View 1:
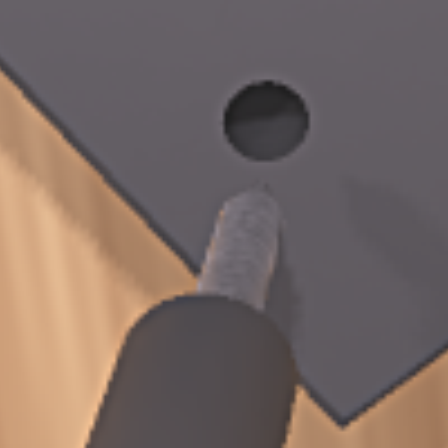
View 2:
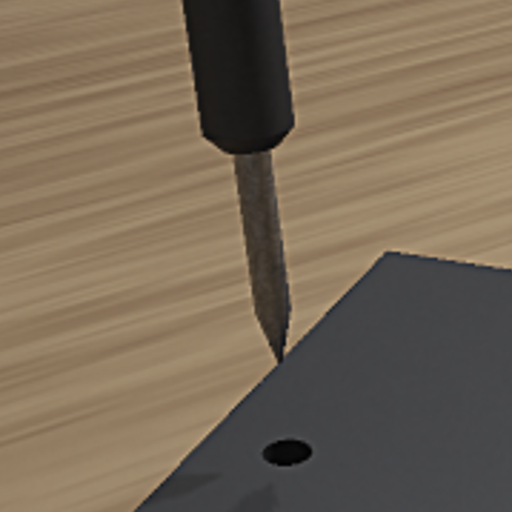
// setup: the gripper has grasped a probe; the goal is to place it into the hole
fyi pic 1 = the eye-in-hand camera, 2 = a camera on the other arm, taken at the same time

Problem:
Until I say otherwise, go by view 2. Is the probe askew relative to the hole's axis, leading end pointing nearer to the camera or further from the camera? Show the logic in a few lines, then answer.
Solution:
If it were straight, the probe would be seen about 61° from end-on
It's seen about 70° from end-on
Its tail end leans 70 - 61 = 9° further from the camera, so its leading end points nearer to the camera
Final answer: Nearer
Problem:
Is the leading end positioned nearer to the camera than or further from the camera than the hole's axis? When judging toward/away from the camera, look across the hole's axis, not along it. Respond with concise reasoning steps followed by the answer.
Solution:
View 2: leading end at (280, 362), hole at (287, 452)
View 1: leading end at (262, 185), hole at (265, 121)
Let g be the gap along the axis, d the offset away from view 2's camera, and s the offset to the right in view 2
s ≈ -0.1 mm
In view 2 it looks 10.5 mm out along the axis: 0.85 g + 0.52 d = 10.5
In view 1 it looks -0.8 mm across the axis (right is positive): -0.87 d + 0.48 s = -0.8
Solving: g = 11.8 mm, d = 0.9 mm
Final answer: Further
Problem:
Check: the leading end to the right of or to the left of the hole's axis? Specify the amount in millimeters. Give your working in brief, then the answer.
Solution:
Leading end at (280, 362), hole at (287, 452)
Gap along the axis ≈ 11.8 mm
Pushed straight in, it lands at (286, 449)
Its miss has a component of 0.6 px to the left
Scale that way ≈ 8.45 px/mm
Offset = 0.6 / 8.45 = 0.1 mm
Final answer: Left, 0.1 mm
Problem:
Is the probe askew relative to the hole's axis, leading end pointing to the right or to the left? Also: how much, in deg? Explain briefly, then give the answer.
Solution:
Leading end at (280, 362)
30 mm back along its center line: (245, 105)
If it were straight, that would be at (262, 115)
The difference has a component of 16.5 px to the left
At about 9.34 px/mm, that's 16.5 / 9.34 = 1.8 mm
Its tail end leans asin(1.8 / 30) = 3° that way, so its leading end points to the right
Final answer: Right, 3°
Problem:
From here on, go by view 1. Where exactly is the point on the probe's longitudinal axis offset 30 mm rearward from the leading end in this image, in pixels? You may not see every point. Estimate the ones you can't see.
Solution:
(201, 396)
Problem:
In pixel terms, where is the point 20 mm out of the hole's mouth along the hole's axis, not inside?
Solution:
(280, 240)
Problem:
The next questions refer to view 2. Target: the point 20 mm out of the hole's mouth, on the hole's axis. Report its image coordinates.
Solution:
(276, 301)
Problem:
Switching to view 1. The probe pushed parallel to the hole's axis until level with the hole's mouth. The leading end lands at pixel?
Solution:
(254, 118)
